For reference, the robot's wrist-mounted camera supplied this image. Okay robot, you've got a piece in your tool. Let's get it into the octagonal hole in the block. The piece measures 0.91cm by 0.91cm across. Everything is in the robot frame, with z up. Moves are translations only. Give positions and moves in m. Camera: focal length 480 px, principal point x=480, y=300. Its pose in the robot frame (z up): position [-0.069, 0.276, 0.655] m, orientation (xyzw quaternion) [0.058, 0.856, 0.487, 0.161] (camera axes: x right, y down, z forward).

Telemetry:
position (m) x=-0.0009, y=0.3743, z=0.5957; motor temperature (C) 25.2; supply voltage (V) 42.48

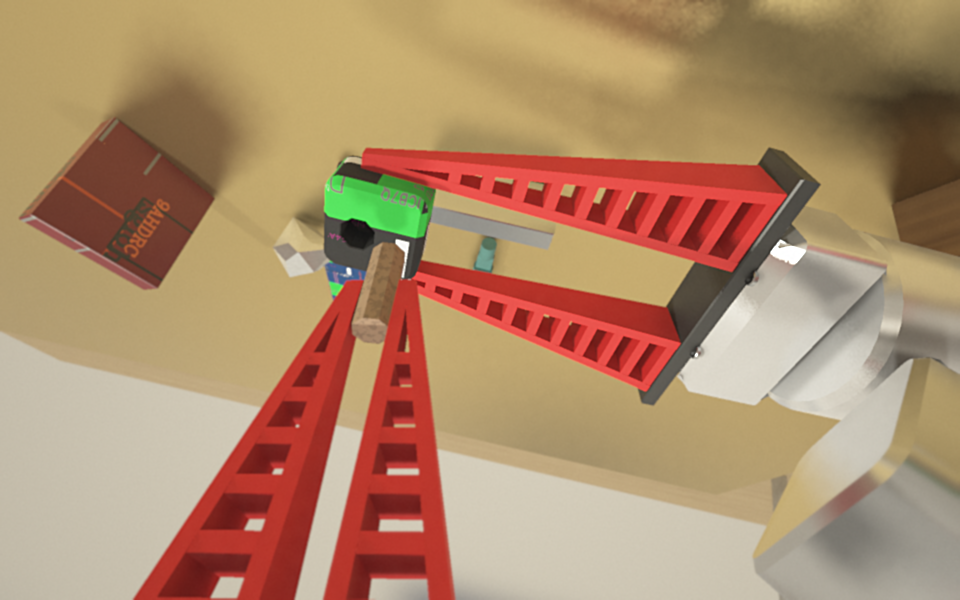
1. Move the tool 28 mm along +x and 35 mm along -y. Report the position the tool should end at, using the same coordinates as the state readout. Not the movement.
x=0.0271, y=0.3393, z=0.5957
